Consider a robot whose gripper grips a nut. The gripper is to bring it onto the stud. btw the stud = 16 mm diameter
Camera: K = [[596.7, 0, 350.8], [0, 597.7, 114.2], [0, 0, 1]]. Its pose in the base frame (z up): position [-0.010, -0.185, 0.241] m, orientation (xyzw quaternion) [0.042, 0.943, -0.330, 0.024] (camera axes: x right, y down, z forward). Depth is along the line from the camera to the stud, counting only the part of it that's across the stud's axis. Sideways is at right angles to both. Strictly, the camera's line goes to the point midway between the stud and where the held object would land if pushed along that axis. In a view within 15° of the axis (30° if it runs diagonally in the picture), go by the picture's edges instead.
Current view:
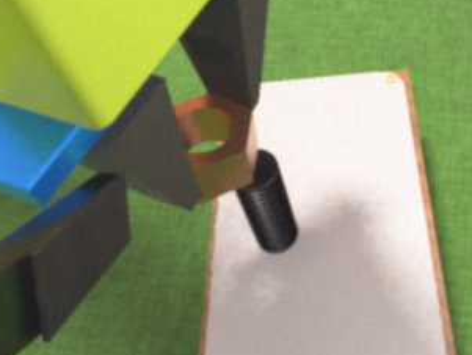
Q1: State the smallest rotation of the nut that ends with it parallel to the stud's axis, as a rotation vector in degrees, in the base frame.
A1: [-7, 5, 0]
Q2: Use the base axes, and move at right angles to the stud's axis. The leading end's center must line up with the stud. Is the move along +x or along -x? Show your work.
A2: Move right ≈ 10.8 mm, along [-0.93, -0.36, 0.00]
Move farther from the camera ≈ 1.0 mm, along [0.36, -0.93, 0.00]
x: 10.8 × -0.93 + 1.0 × 0.36 = -9.7 mm
Answer: -x
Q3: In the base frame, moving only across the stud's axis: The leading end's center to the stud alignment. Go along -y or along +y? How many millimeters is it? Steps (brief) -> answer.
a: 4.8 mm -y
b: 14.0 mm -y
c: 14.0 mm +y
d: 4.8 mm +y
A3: Move right ≈ 10.8 mm, along [-0.93, -0.36, 0.00]
Move farther from the camera ≈ 1.0 mm, along [0.36, -0.93, 0.00]
y: 10.8 × -0.36 + 1.0 × -0.93 = -4.8 mm
Answer: a
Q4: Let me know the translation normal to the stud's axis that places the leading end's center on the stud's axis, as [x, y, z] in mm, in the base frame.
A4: [-9.7, -4.9, 0.0]
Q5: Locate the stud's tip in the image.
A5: x=253, y=168
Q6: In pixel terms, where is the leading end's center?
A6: x=210, y=162
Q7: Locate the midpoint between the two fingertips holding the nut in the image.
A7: x=208, y=148
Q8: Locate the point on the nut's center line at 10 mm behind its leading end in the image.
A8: x=204, y=138
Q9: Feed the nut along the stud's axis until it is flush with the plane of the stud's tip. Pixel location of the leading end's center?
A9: x=220, y=184
